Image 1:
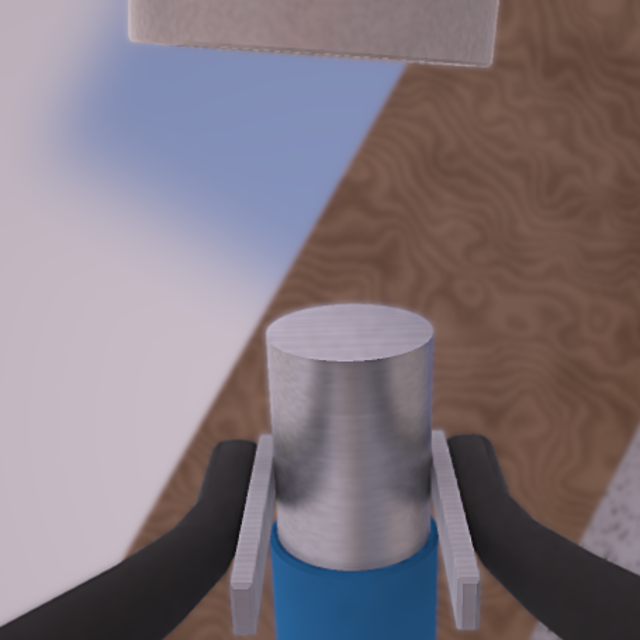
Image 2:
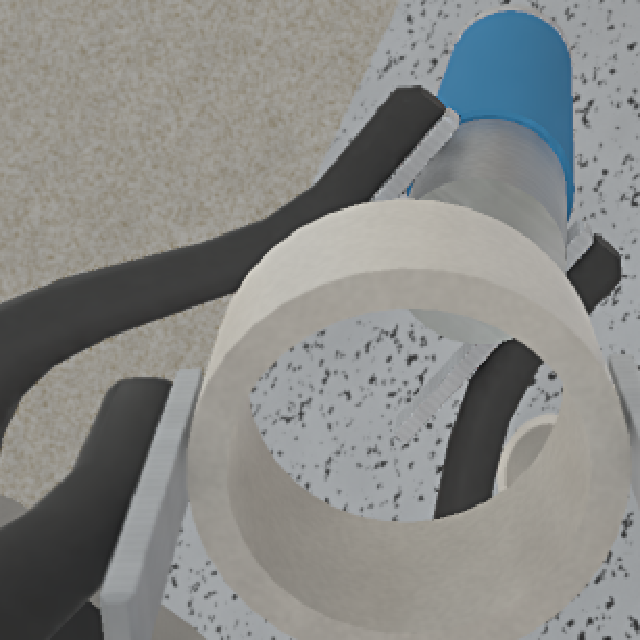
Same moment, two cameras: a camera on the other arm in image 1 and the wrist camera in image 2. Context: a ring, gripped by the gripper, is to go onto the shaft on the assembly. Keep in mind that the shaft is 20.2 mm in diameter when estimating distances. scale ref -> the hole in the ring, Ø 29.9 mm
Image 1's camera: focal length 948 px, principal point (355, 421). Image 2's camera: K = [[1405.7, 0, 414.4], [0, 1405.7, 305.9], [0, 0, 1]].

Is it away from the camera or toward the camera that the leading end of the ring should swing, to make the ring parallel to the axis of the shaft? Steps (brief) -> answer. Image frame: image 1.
If it were straight, the ring would be seen about 86° from end-on
It's seen about 90° from end-on
Its rear end leans 90 - 86 = 4° away from the camera, so its leading end points toward the camera
Answer: Away
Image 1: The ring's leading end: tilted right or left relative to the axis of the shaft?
Left
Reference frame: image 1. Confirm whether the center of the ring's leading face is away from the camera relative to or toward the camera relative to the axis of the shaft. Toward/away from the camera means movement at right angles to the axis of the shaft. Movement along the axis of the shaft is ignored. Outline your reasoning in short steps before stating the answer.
Image 1: leading end at (312, 55), shaft at (349, 329)
Image 2: leading end at (406, 383), shaft at (478, 263)
Let g be the gap along the axis, d the offset away from image 1's camera, and s the offset to the right in image 1
s ≈ -3.2 mm
In image 1 it looks 28.0 mm out along the axis: 0.94 g + 0.34 d + 0.01 s = 28.0
In image 2 it looks 12.3 mm out along the axis: 0.34 g - 0.81 d + 0.48 s = 12.3
Solving: g = 31.3 mm, d = -4.0 mm
Answer: Toward
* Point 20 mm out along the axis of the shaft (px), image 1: (345, 159)
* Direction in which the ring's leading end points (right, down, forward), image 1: [-0.06, 0.93, 0.35]
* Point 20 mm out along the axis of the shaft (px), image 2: (466, 329)
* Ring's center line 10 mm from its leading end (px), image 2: (407, 429)
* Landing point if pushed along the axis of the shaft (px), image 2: (434, 270)
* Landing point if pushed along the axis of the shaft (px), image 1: (322, 342)
